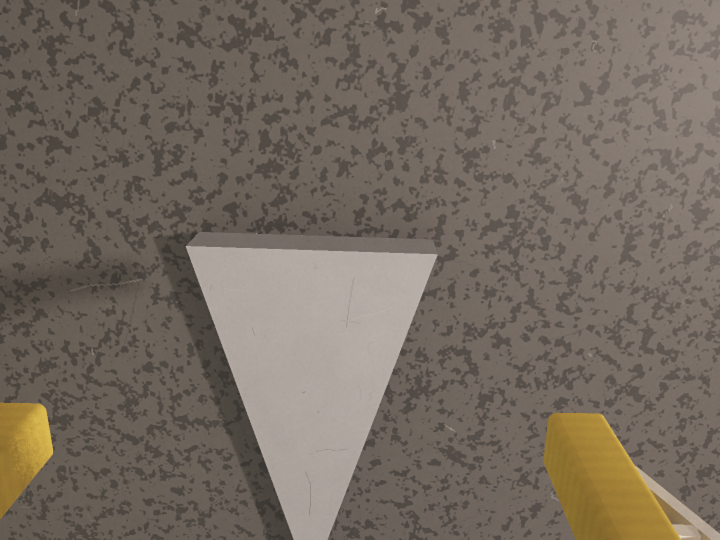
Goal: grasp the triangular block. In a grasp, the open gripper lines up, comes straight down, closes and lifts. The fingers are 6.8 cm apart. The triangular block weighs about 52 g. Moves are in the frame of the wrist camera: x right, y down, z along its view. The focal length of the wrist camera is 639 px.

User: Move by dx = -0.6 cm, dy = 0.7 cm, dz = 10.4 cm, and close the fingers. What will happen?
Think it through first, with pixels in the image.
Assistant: Open fingertips: (197, 366) and (424, 370)
Their height above the table: 0.9 cm
Way in: clear.
The fingers overlap it by 0.6 cm from their tips.
Width at the pads: 4.6 cm
Once gripped, the pads press on it about 15° from head-on.
Weight: about 52 g
Center of mass: (313, 364), 0.1 cm horizontally from the middle of where it's gripped
The pads can hold that.
Answer: It's held firmly, and lifts cleanly.

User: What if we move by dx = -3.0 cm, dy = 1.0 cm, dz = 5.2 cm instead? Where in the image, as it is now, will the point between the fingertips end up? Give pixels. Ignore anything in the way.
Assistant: (183, 417)

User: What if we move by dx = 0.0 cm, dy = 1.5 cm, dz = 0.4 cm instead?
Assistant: (298, 530)

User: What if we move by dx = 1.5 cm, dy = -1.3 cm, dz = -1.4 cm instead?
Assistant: (412, 353)
